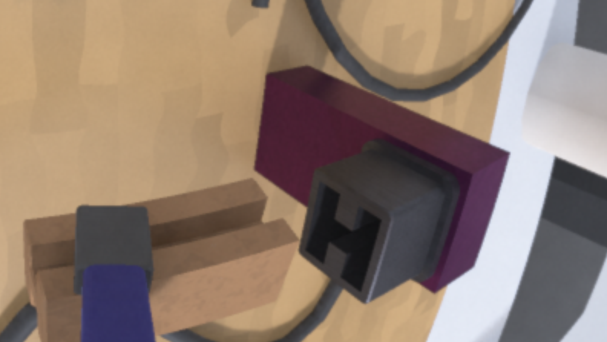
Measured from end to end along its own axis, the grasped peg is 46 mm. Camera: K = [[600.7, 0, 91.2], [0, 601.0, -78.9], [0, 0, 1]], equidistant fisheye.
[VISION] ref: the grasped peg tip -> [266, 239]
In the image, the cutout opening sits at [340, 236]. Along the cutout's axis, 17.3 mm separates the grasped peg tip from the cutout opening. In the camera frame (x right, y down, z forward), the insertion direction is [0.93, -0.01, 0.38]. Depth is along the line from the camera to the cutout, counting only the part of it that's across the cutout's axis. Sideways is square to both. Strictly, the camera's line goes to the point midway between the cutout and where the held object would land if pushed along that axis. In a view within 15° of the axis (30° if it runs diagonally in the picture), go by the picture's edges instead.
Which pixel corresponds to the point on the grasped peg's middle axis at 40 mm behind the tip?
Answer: [66, 285]
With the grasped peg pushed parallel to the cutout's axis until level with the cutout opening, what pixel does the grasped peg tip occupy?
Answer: [330, 215]
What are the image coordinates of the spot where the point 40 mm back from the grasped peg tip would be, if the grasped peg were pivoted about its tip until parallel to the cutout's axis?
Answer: [73, 294]
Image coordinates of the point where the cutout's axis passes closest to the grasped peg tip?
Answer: [276, 262]
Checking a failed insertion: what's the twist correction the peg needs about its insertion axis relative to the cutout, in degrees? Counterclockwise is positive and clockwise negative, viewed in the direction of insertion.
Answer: 12°
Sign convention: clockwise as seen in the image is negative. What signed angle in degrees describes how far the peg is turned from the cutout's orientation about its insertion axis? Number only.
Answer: -12
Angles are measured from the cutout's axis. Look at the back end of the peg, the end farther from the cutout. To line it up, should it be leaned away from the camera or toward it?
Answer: Toward it
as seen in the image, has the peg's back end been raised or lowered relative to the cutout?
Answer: it's been raised.
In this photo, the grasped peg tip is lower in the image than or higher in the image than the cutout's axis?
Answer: higher
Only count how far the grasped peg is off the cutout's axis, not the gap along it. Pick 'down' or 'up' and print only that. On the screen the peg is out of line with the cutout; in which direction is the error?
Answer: up
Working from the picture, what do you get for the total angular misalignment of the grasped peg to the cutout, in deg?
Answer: 7 degrees
